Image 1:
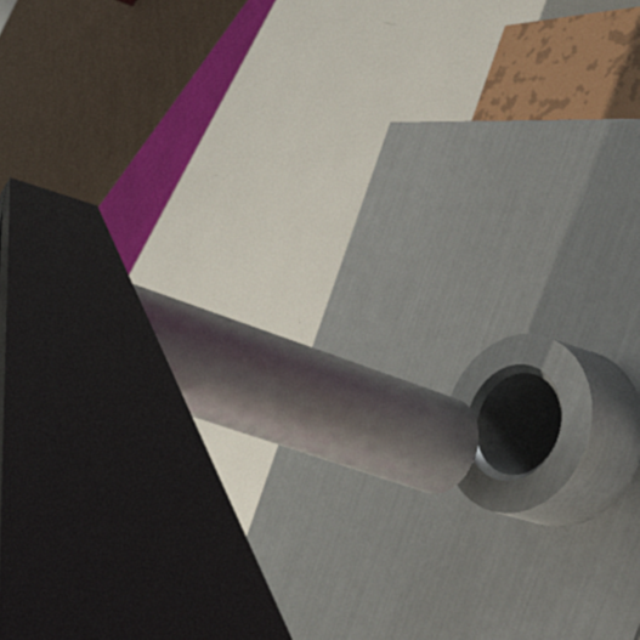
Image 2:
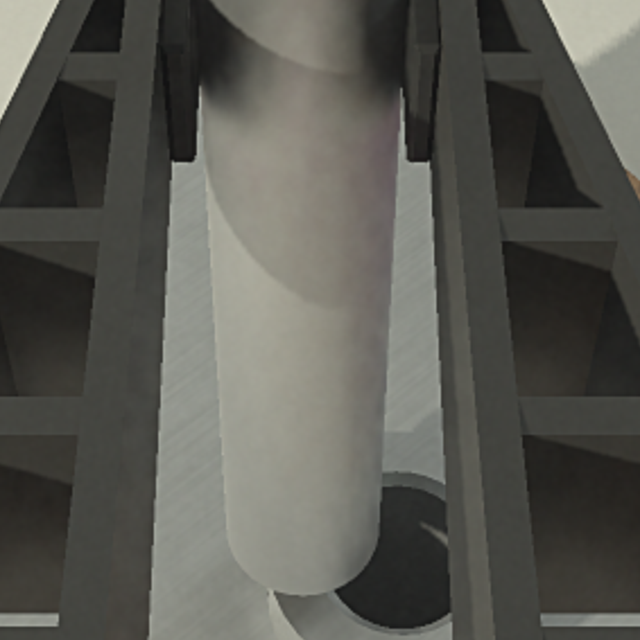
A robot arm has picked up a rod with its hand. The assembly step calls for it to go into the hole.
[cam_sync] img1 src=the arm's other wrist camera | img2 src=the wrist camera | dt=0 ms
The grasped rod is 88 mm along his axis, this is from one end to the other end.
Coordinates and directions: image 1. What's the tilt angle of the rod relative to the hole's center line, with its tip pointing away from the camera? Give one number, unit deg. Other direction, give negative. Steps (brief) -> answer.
If it were straight, the rod would be seen about 48° from end-on
It's seen about 51° from end-on
Its rear end leans 51 - 48 = 3° farther from the camera, so its tip points closer to the camera
Final answer: -3

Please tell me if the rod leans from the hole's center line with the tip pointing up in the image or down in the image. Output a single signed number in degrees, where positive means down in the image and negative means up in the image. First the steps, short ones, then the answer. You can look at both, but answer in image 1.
Tip at (445, 446)
30 mm back along its center line: (264, 385)
If it were straight, that would be at (266, 395)
The difference has a component of 9.2 px up in the image
At about 7.46 px/mm, that's 9.2 / 7.46 = 1.2 mm
Its rear end leans asin(1.2 / 30) = 2° that way, so its tip points down in the image
Final answer: 2

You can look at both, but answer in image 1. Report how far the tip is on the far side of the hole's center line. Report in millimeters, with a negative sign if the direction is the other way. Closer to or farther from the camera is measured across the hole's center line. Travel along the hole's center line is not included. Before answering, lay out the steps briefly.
Image 1: tip at (445, 446), hole at (511, 421)
Image 2: tip at (302, 528), hole at (400, 550)
Let g be the gap along the axis, d the offset away from image 1's camera, and s the offset downward in image 1
s ≈ 5.9 mm
In image 1 it looks 7.1 mm out along the axis: 0.72 g + 0.7 d - 0.02 s = 7.1
In image 2 it looks -9.1 mm across the axis (right is positive): -0.79 d - 0.61 s = -9.1
Solving: g = 3.3 mm, d = 7.0 mm
Final answer: 7.0
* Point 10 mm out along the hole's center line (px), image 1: (453, 404)
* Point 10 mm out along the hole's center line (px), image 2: (404, 499)
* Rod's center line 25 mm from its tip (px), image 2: (302, 372)
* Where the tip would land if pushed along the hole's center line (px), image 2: (302, 545)
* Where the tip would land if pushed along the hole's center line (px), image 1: (463, 451)
